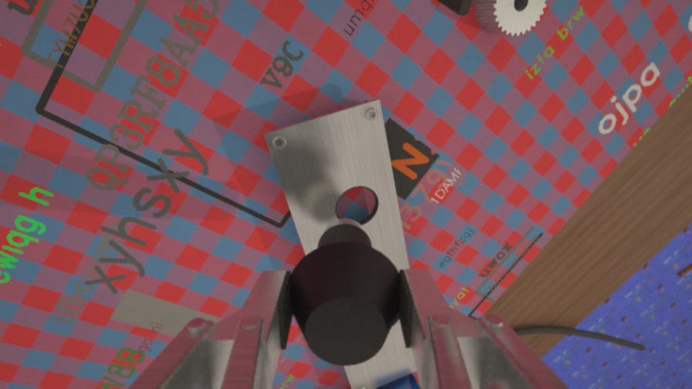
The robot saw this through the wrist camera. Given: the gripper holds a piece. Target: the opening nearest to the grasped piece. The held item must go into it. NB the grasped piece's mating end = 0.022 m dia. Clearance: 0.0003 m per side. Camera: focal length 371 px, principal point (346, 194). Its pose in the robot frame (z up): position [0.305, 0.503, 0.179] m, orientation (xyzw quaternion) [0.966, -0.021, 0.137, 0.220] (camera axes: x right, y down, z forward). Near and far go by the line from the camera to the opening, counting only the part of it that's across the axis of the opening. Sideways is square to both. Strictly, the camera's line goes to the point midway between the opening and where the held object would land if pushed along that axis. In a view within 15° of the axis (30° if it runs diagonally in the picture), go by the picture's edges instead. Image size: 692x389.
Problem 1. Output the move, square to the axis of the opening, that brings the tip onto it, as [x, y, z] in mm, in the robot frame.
[11.5, 7.6, 0.0]
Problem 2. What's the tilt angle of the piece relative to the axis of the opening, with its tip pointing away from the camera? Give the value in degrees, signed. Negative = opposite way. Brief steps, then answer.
Tip at (344, 238)
50 mm back along its center line: (345, 296)
If it were straight, that would be at (380, 306)
The difference has a component of 22.2 px closer to the camera
At about 1.95 px/mm, that's 22.2 / 1.95 = 11.4 mm
Its rear end leans asin(11.4 / 50) = 13° that way, so its tip points farther from the camera
=> 13
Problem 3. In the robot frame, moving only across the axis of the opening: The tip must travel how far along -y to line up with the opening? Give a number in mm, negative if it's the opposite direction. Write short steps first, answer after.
Move right ≈ 13.8 mm, along [0.89, 0.47, 0.00]
Move farther from the camera ≈ -1.4 mm, along [0.47, -0.89, 0.00]
y: 13.8 × 0.47 + -1.4 × -0.89 = 7.7 mm
=> -7.7
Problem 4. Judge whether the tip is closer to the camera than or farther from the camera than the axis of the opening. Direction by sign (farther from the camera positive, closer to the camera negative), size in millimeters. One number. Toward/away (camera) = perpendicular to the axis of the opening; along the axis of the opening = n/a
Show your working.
Tip at (344, 238), opening at (357, 206)
Gap along the axis ≈ 16.7 mm
Pushed straight in, it lands at (336, 221)
Its miss has a component of 2.2 px farther from the camera
Scale that way ≈ 1.57 px/mm
Offset = 2.2 / 1.57 = 1.4 mm
=> 1.4
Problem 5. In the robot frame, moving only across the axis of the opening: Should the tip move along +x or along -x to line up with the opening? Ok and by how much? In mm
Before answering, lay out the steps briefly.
Move right ≈ 13.8 mm, along [0.89, 0.47, 0.00]
Move farther from the camera ≈ -1.4 mm, along [0.47, -0.89, 0.00]
x: 13.8 × 0.89 + -1.4 × 0.47 = 11.6 mm
=> 11.6 mm +x
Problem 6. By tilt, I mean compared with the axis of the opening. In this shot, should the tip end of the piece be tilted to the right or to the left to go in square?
It should be tilted to the left.
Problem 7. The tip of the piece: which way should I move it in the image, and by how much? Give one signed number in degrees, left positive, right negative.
10°
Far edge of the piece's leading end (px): (353, 254)
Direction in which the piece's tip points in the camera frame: [-0.01, -0.32, 0.95]
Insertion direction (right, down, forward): [-0.27, -0.42, 0.87]
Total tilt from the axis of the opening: 17°
